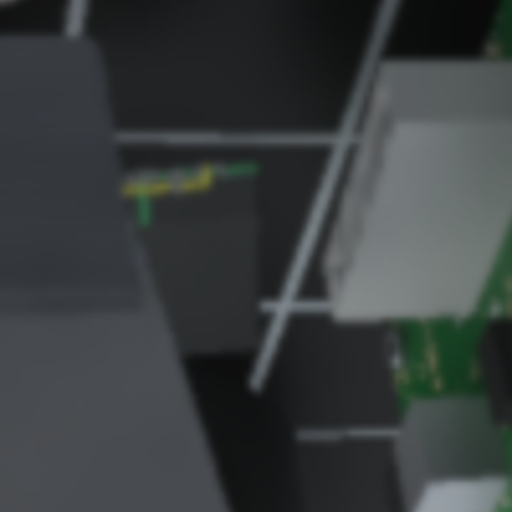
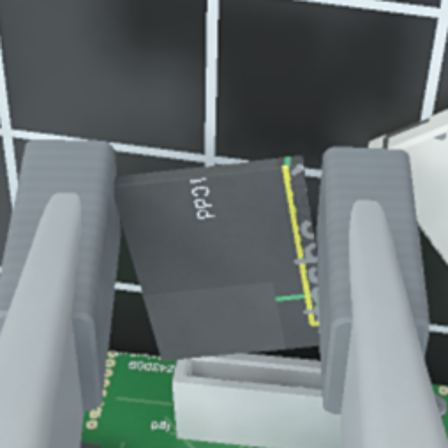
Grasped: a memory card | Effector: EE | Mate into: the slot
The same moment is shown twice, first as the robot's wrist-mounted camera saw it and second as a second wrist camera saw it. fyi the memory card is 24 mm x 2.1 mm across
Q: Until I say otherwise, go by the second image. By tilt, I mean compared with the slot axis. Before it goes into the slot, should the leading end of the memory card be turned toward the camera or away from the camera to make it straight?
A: away
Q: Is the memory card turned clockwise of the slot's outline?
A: No.
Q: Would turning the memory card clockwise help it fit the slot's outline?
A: Yes.
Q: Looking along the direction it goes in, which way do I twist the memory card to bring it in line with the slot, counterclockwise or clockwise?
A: Twist it 8° clockwise.
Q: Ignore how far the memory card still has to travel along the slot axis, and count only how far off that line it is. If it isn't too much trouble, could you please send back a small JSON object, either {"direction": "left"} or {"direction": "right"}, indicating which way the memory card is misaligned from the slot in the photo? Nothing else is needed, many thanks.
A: {"direction": "left"}
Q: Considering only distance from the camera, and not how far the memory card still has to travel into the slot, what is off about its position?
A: It is too close to the camera
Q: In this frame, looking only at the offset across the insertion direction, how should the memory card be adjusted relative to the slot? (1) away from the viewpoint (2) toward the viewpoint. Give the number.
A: 1
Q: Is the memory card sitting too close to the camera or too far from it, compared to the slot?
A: Too close
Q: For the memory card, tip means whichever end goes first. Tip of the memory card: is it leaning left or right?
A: Right.
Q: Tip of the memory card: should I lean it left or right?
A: Left.
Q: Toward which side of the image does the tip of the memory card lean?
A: Right
